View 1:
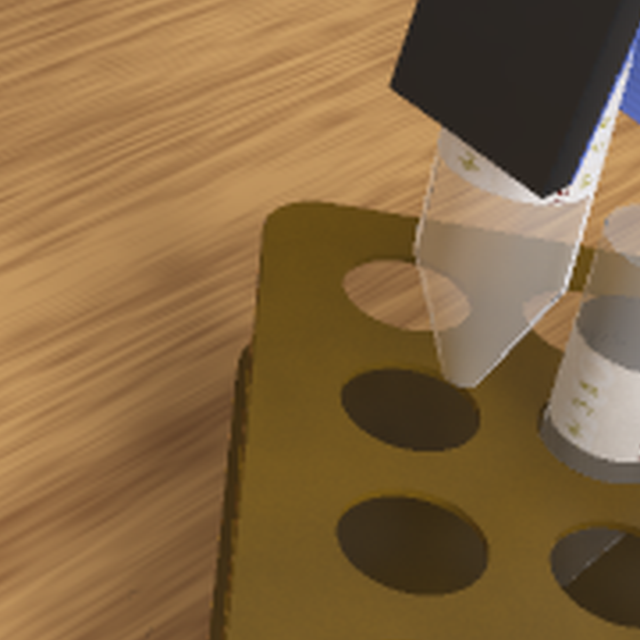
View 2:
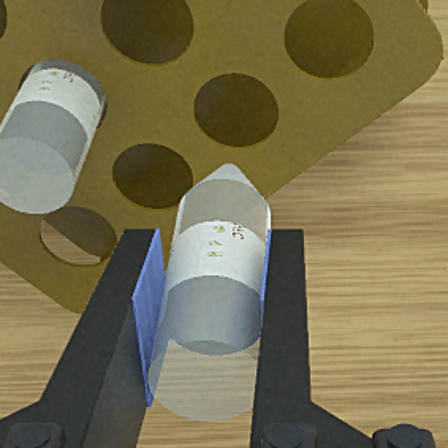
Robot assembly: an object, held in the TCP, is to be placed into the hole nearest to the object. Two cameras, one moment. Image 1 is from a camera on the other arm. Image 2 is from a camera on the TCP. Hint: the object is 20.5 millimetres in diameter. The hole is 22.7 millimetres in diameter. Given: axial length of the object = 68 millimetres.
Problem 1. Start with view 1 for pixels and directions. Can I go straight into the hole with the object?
Yes. It's lined up and straight, so guide it straight in.
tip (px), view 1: (461, 375)
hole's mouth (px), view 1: (413, 540)
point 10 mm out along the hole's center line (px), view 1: (428, 488)
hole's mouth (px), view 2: (236, 112)
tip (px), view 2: (229, 172)
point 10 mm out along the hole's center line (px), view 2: (234, 131)
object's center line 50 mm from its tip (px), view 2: (214, 313)
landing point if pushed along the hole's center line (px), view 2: (235, 112)
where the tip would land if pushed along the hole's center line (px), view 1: (414, 541)
